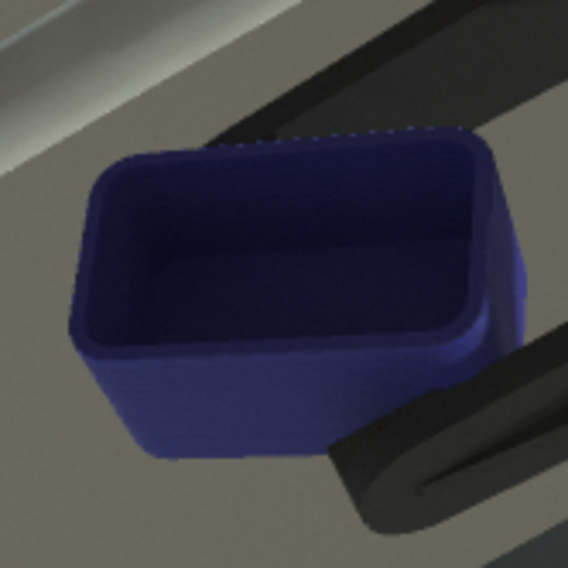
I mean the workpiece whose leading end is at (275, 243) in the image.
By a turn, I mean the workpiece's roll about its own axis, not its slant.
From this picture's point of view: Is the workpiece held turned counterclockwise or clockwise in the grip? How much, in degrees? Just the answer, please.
clockwise, 31°
